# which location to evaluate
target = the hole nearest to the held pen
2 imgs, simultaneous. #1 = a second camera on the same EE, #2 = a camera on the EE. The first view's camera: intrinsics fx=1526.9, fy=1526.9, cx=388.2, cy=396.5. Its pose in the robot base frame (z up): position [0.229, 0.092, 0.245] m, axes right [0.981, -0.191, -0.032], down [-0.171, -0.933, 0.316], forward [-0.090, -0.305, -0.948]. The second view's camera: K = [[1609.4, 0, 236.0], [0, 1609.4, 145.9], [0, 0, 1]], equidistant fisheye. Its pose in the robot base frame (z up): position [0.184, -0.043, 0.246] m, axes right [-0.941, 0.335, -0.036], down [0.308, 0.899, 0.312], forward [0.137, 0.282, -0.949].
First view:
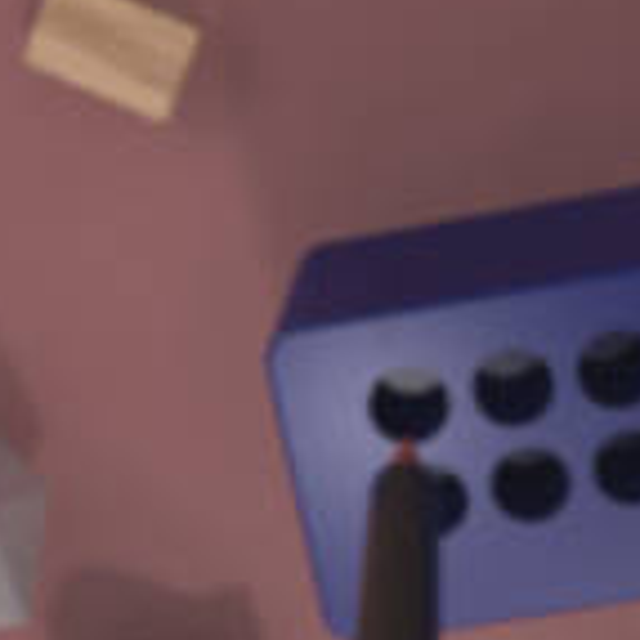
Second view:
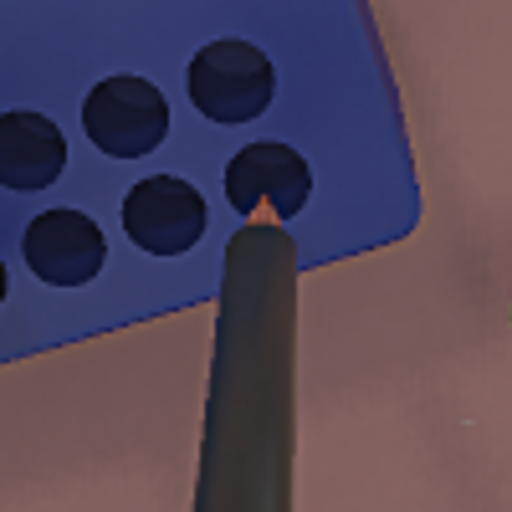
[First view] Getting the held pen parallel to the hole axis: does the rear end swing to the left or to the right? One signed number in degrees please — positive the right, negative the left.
0
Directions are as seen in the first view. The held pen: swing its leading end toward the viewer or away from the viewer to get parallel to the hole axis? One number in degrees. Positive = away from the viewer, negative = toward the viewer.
0
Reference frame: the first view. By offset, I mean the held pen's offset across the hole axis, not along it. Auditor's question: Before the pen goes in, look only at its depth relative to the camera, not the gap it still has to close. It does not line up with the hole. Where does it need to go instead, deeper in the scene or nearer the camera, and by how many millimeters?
Nearer the camera, 1.2 mm
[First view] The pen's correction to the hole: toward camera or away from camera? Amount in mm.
Toward camera, 1.2 mm.
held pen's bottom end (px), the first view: (407, 438)
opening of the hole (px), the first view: (409, 406)
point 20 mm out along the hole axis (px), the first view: (406, 455)
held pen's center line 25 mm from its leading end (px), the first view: (403, 510)
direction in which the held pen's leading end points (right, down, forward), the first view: [0.03, -0.32, 0.95]
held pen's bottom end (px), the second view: (265, 200)
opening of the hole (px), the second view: (267, 182)
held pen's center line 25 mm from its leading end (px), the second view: (260, 274)
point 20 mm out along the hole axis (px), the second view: (264, 236)
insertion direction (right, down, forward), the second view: [0.04, -0.31, 0.95]
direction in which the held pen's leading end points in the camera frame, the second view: [0.04, -0.31, 0.95]
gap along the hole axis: 10.2 mm
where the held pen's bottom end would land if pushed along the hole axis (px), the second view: (266, 174)
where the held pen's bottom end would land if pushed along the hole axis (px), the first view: (408, 414)
